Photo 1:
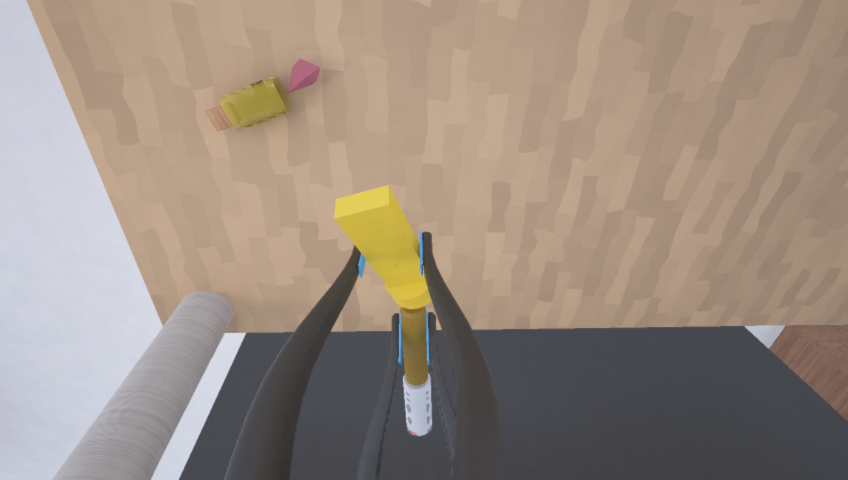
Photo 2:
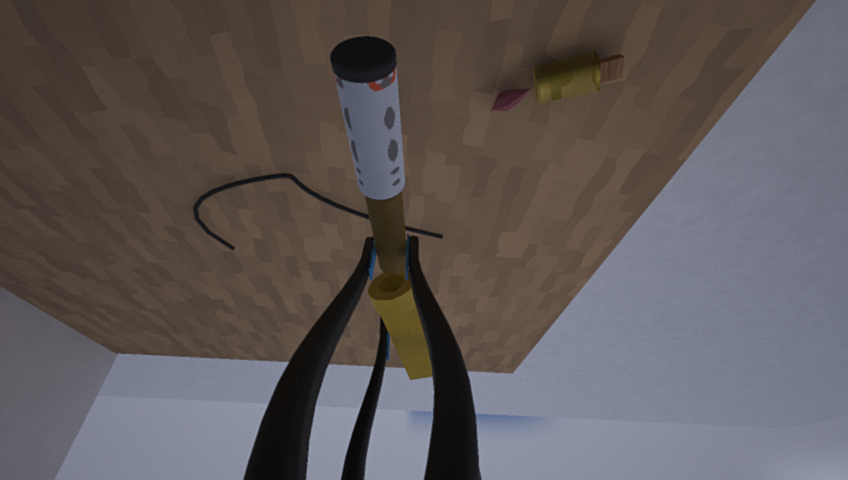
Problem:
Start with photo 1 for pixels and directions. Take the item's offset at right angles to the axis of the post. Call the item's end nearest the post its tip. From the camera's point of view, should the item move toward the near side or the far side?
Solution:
Toward the far side.
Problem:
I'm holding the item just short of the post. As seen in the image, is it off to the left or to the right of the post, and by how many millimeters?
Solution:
To the right, 2.1 mm
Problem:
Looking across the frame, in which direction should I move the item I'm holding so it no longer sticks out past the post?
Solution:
To the left.
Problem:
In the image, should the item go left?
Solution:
Yes
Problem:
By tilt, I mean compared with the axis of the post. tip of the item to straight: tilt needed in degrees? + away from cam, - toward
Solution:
-24°
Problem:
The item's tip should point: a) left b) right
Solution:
a
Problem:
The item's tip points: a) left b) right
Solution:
b
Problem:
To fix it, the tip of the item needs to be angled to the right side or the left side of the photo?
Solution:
It needs to be angled to the left side.
